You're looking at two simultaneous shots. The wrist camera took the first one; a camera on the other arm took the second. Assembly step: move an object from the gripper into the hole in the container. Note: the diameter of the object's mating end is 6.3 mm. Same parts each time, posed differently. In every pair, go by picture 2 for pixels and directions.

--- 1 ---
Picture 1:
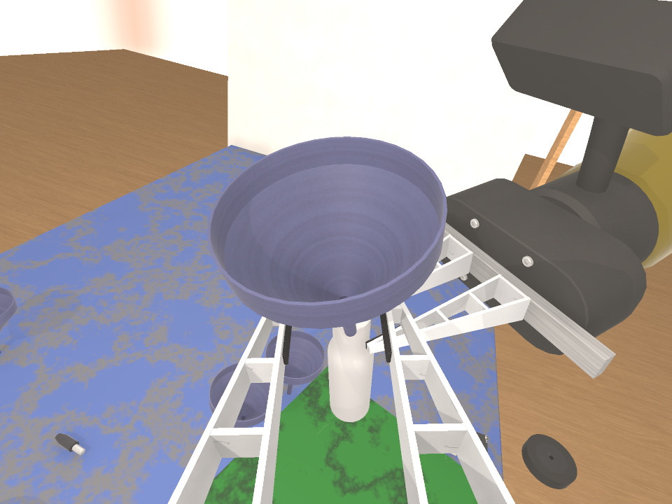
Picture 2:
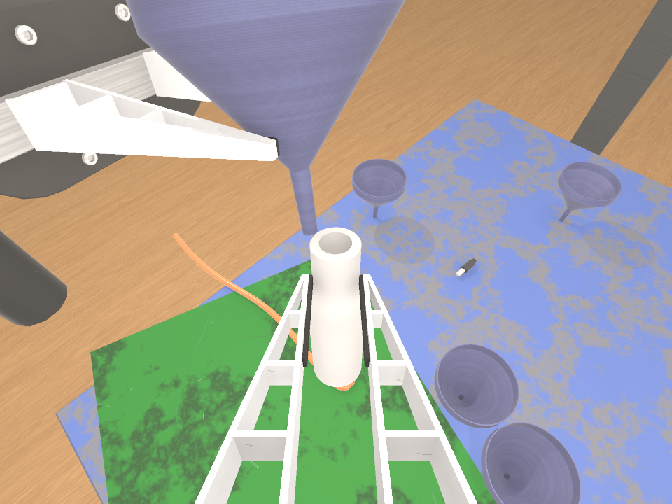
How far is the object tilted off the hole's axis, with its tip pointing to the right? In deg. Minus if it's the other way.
5.0

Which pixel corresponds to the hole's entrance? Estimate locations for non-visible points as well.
[335, 242]

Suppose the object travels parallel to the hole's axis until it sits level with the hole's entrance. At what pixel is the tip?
[310, 233]

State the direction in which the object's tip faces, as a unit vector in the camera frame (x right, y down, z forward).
[0.11, 0.84, 0.54]

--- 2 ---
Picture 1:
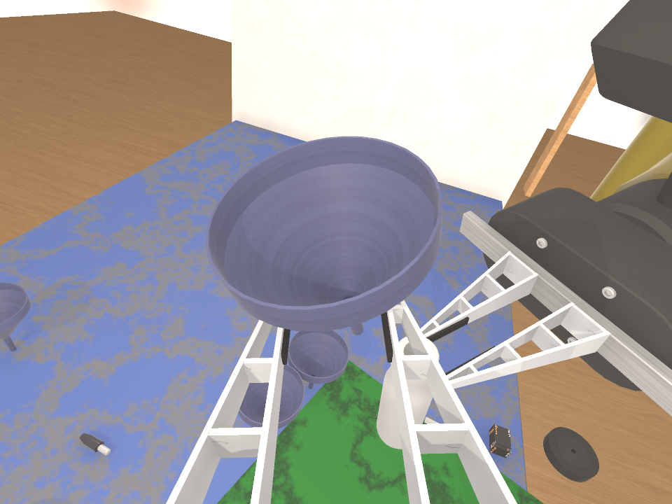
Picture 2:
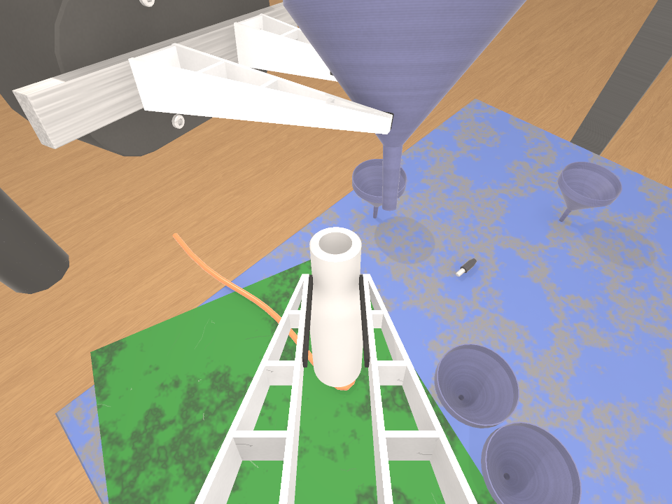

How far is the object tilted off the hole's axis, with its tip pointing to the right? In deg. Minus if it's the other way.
1.7

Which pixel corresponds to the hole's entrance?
[335, 242]

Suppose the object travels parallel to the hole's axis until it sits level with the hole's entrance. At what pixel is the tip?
[388, 211]

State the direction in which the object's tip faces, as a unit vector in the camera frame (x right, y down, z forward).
[0.02, 0.85, 0.52]

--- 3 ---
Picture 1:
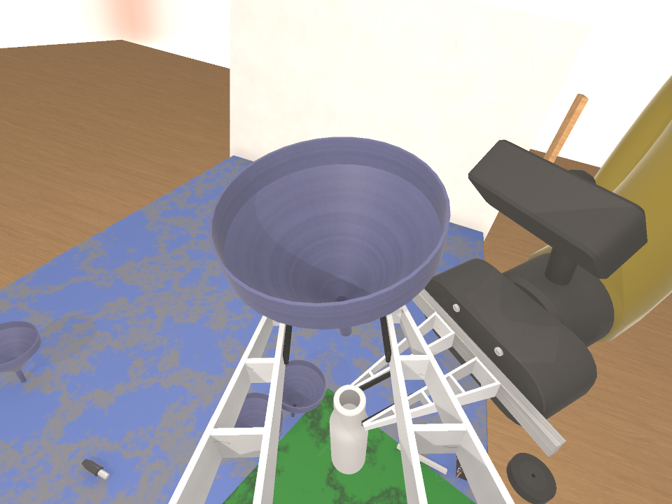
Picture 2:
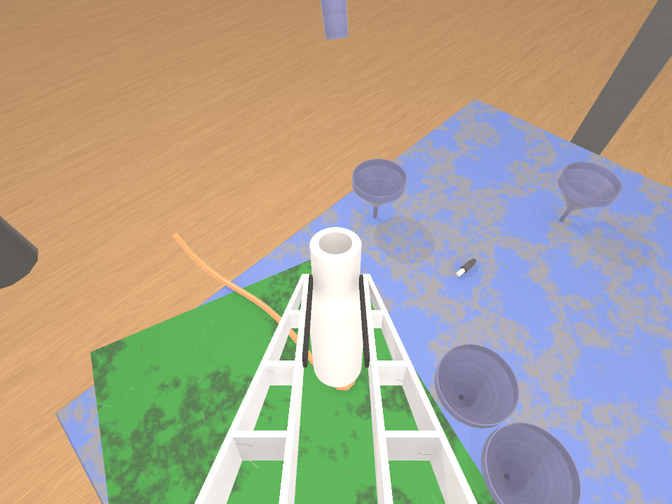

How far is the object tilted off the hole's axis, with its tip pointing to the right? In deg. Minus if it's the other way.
5.4

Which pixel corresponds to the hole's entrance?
[335, 242]

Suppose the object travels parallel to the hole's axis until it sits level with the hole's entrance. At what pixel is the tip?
[338, 238]

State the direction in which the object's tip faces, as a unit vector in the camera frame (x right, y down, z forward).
[0.11, 0.81, 0.57]
